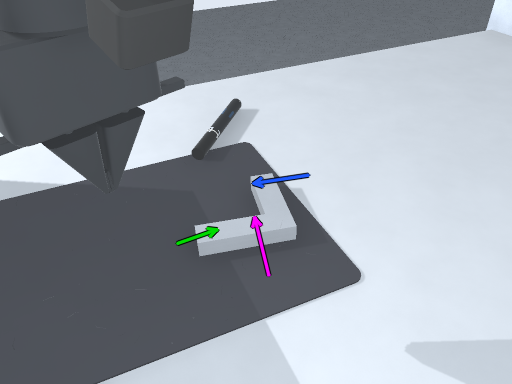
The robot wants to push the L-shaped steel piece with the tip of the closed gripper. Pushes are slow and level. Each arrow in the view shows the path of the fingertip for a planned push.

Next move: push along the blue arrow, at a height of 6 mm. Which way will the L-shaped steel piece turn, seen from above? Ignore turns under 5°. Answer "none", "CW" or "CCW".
CCW
